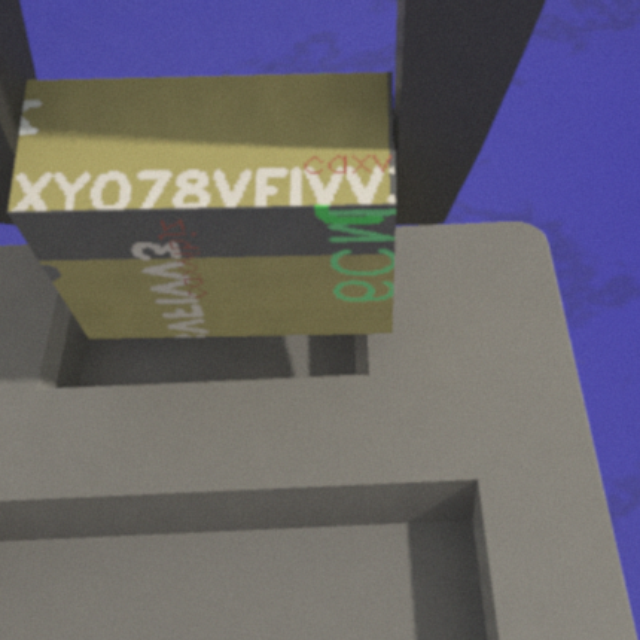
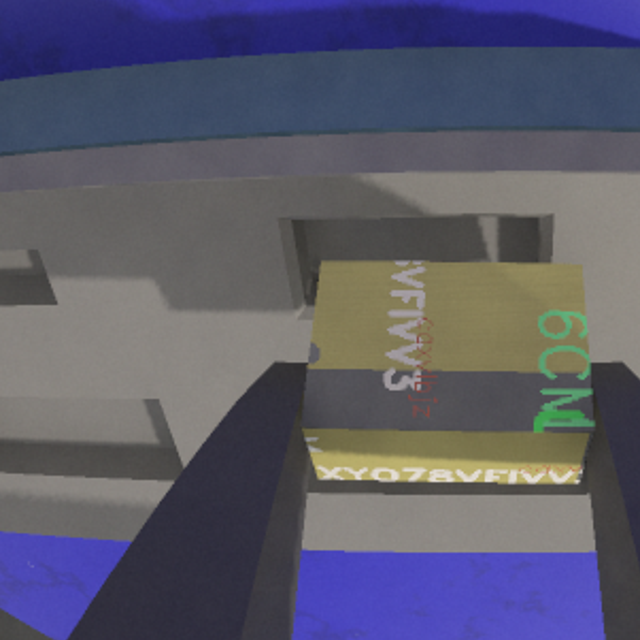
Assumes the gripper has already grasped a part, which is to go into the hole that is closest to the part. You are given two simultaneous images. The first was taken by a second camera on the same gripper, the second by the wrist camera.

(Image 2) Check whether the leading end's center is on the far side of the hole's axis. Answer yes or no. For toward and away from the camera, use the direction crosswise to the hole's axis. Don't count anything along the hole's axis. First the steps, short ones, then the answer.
Image 2: leading end at [451, 294], hole at [417, 269]
Image 1: leading end at [242, 279], hole at [207, 323]
Let g be the gap along the axis, d the offset away from image 2's camera, and s the offset to the right in image 2
s ≈ 6.5 mm
In image 2 it looks 3.9 mm out along the axis: 0.6 g + 0.8 d - 0.03 s = 3.9
In image 1 it looks 5.3 mm out along the axis: 0.7 g - 0.67 d - 0.23 s = 5.3
Solving: g = 8.5 mm, d = -1.3 mm
Answer: no

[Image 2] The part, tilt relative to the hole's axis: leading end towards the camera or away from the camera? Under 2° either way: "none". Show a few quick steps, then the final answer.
If it were straight, the part would be seen about 38° from end-on
It's seen about 54° from end-on
Its tail end leans 54 - 38 = 16° away from the camera, so its leading end points towards the camera
Answer: towards

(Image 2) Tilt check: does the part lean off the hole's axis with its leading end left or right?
left

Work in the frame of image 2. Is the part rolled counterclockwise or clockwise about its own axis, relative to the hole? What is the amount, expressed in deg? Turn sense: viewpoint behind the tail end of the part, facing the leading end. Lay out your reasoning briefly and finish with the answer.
Across its leading end, its midline runs from [327, 293] to [575, 296]
Matched to the hole, that would run from [328, 295] to [576, 294]
So it's rolled about 2° clockwise
Answer: 2° clockwise
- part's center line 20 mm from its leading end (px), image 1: [221, 201]
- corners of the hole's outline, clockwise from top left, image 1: [71, 284], [351, 271], [355, 366], [51, 380]
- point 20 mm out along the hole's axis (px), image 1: [184, 224]
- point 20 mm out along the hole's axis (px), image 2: [410, 339]
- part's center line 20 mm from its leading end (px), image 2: [449, 391]
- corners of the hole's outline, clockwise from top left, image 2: [289, 226], [542, 222], [539, 311], [304, 312]
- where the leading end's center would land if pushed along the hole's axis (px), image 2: [452, 266]
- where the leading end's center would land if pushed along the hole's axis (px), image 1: [249, 318]
